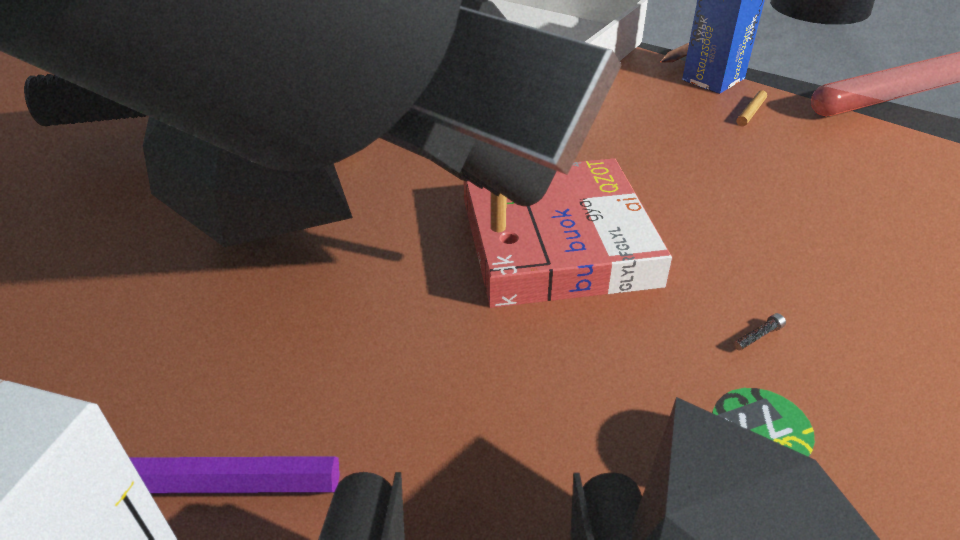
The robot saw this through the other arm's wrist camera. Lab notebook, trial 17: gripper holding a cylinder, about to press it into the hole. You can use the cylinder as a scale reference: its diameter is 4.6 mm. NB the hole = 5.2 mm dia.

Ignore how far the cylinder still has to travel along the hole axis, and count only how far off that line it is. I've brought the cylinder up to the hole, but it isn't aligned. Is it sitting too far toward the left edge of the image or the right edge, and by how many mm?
The left edge, 3 mm

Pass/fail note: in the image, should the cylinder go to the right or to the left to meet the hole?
To the right

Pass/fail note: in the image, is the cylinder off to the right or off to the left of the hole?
Off to the left

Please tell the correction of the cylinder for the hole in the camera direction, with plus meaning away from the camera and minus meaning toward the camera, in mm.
+5 mm

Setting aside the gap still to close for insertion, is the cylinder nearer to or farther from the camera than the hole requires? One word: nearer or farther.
nearer
